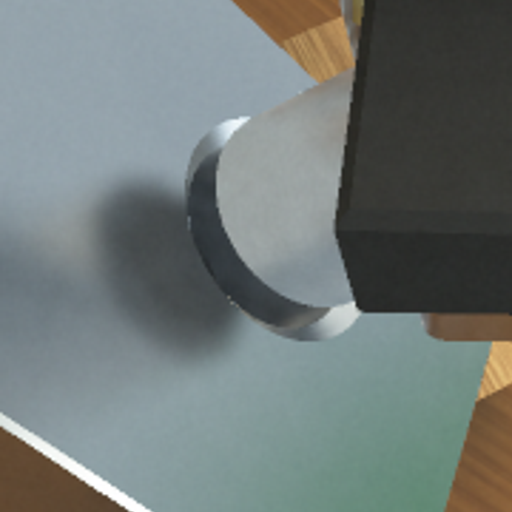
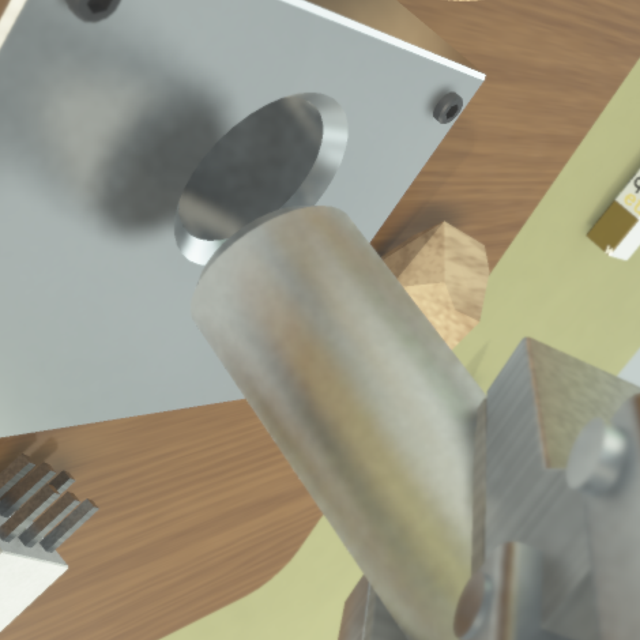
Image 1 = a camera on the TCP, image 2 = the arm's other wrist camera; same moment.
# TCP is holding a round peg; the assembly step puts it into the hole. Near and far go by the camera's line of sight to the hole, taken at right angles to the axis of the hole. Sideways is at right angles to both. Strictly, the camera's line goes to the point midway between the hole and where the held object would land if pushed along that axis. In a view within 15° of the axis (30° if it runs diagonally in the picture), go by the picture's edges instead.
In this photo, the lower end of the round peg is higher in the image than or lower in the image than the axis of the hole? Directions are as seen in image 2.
lower
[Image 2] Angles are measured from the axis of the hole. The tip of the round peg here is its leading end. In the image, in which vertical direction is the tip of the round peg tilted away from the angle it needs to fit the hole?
Up
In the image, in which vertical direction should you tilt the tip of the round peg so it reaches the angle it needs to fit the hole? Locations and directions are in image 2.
Down
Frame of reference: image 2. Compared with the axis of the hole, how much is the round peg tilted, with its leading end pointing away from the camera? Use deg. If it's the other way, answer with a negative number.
1
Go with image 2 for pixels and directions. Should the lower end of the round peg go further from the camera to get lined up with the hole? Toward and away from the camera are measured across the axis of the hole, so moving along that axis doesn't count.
yes
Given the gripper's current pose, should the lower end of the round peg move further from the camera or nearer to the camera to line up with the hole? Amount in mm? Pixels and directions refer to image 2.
further, 1.7 mm
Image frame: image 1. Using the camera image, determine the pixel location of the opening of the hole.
(283, 229)
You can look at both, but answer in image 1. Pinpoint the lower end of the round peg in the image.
(295, 214)
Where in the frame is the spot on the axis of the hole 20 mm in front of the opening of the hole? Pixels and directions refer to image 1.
(431, 164)
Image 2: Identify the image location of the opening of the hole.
(265, 182)
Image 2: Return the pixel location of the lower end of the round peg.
(264, 258)
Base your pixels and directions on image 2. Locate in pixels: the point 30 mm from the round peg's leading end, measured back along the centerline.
(425, 481)
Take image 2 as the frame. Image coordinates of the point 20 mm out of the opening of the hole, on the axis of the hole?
(386, 299)
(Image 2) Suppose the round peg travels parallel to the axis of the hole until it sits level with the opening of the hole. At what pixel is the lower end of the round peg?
(220, 214)
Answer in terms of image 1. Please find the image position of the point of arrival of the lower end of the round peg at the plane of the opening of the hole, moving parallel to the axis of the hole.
(240, 238)
